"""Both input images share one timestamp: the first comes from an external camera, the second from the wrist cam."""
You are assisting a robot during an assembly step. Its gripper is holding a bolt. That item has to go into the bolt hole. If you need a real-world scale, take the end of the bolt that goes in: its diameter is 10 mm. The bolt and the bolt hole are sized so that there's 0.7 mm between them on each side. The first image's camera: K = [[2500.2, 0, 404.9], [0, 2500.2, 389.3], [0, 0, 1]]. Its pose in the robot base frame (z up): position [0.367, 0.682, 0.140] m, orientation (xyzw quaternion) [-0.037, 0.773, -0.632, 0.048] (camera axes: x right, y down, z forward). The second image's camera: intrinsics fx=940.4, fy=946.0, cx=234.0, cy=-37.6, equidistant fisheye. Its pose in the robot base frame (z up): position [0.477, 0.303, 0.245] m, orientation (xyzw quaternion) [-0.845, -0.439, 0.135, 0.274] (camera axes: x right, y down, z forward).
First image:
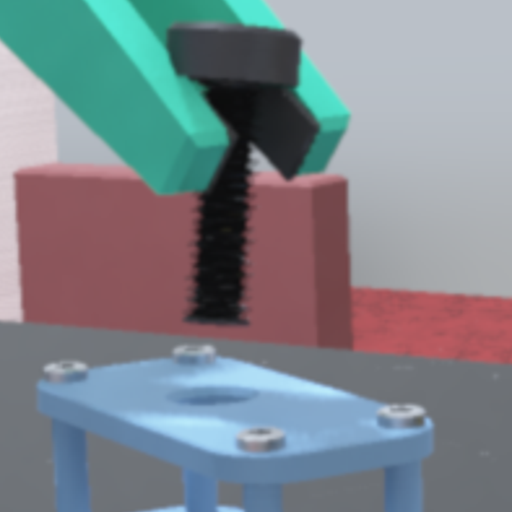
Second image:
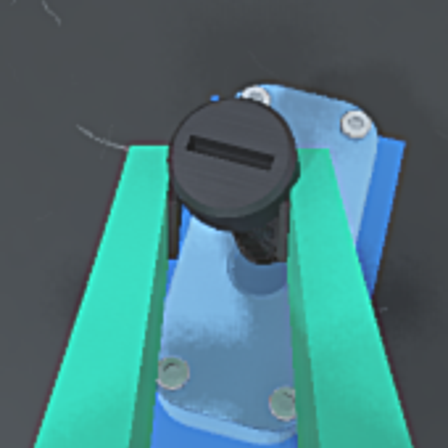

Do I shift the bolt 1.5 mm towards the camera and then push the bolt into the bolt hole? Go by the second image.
Not yet. Tilt the bolt's tail end 9 degrees right and 2 degrees away from the camera, pivoting on its bottom. Then make that move, and guide it straight in.
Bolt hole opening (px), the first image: [212, 395]
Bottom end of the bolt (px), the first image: [216, 324]
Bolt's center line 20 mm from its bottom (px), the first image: [225, 181]
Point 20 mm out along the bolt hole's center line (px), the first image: [206, 255]
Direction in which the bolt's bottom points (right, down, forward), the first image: [-0.07, 1.00, 0.07]
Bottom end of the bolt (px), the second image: [264, 241]
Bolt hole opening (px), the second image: [261, 265]
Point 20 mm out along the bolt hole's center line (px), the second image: [266, 231]
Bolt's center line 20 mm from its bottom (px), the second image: [249, 204]
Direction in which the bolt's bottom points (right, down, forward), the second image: [0.15, 0.56, 0.81]
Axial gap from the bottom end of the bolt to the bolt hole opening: 10.4 mm
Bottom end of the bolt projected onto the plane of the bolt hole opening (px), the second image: [262, 258]
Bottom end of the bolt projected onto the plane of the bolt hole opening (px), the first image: [219, 396]
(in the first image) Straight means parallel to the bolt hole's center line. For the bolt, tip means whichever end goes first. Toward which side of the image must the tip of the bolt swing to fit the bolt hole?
Right
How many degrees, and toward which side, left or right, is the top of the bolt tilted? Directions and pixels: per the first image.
6 degrees, right
